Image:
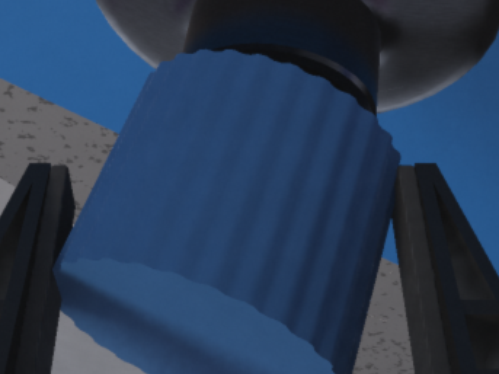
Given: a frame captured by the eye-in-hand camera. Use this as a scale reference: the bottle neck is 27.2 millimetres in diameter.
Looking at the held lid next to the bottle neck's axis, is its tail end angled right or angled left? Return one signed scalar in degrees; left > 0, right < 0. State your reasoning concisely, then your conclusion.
Leading end at [268, 137]
20 mm back along its center line: [214, 283]
If it were straight, that would be at [245, 290]
The difference has a component of 32.1 px left
At about 8.83 px/mm, that's 32.1 / 8.83 = 3.6 mm
Its tail end leans asin(3.6 / 20) = 10° that way, so its leading end points right
Final answer: +10

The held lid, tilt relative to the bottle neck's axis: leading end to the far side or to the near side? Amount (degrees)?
Near side, 1°

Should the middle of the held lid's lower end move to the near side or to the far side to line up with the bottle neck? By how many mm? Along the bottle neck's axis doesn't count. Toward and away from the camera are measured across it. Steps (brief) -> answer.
Leading end at [268, 137], bottle neck at [273, 109]
Gap along the axis ≈ 5.3 mm
Pushed straight on, it lands at [273, 102]
Its miss has a component of 7.2 px to the near side
Scale that way ≈ 4.24 px/mm
Offset = 7.2 / 4.24 = 1.7 mm
Final answer: Far side, 1.7 mm
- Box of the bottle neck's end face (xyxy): [177, 49, 371, 162]
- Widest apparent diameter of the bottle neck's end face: 196 px
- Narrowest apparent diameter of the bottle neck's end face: 109 px
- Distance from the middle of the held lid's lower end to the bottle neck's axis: 1.7 mm
